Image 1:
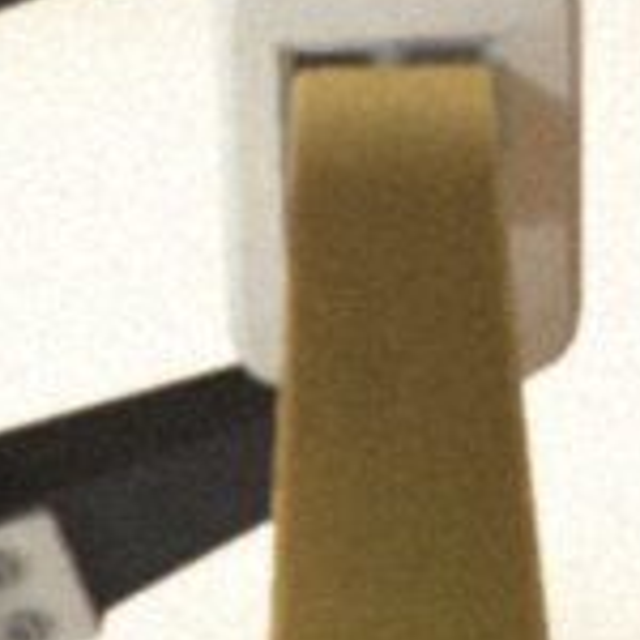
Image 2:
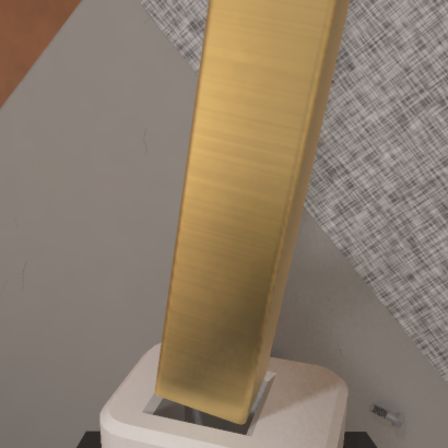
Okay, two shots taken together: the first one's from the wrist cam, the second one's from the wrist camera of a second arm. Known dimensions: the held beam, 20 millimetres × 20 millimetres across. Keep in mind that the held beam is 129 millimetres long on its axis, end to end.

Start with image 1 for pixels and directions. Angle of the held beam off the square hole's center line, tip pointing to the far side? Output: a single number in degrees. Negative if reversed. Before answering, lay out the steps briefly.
If it were straight, the held beam would be seen about 20° from end-on
It's seen about 29° from end-on
Its back end leans 29 - 20 = 9° to the far side, so its tip points to the near side
Final answer: -9
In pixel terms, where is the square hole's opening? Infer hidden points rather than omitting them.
[393, 147]
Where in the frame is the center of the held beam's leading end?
[394, 155]
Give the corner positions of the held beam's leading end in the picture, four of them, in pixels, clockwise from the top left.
[292, 69], [492, 65], [491, 237], [299, 241]
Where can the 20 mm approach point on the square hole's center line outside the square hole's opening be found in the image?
[401, 216]
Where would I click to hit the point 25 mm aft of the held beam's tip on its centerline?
[397, 283]
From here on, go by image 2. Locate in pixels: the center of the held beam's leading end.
[212, 381]
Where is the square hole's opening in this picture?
[212, 391]
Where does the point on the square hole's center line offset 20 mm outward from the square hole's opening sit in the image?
[212, 310]
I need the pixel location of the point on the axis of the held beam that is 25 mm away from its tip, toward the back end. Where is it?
[230, 282]
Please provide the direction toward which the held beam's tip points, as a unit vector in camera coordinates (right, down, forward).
[-0.13, 0.90, 0.41]
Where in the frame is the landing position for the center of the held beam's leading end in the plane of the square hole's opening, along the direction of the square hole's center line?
[212, 391]
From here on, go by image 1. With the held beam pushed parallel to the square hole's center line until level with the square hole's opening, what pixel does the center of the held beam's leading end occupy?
[393, 147]
